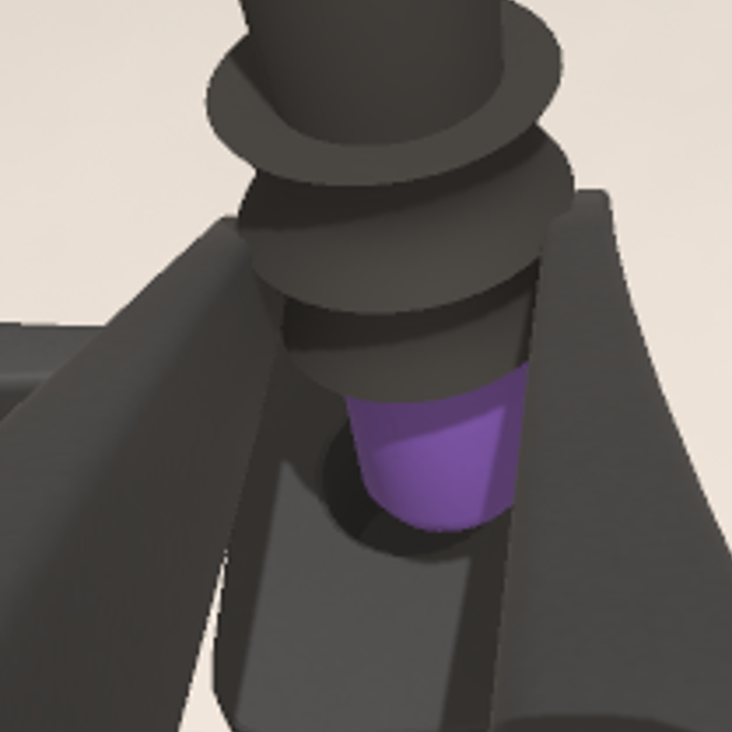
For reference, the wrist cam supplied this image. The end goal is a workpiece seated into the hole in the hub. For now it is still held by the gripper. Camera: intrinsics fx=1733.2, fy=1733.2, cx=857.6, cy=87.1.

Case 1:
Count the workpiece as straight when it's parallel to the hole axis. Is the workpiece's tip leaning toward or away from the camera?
It's leaning toward the camera.
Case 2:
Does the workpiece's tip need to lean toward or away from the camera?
It needs to lean away from the camera.
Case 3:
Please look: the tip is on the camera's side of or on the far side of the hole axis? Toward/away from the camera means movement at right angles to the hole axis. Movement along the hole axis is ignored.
camera's side
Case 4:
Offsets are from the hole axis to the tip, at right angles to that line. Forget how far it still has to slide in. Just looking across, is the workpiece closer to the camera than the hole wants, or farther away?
closer
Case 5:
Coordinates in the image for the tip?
(455, 473)
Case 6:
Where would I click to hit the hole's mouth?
(417, 465)
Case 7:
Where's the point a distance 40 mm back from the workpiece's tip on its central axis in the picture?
(384, 57)
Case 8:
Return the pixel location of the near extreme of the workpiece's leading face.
(466, 528)
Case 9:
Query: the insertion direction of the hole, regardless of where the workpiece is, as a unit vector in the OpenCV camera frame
[-0.10, 0.66, 0.75]
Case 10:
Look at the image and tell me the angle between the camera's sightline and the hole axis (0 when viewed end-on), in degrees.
29.6 degrees
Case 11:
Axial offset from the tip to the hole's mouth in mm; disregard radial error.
7.8 mm
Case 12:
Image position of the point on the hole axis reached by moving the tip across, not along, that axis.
(408, 417)
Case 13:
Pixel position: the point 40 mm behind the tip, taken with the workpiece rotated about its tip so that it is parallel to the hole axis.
(405, 154)
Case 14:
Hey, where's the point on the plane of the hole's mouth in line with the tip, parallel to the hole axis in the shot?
(463, 520)
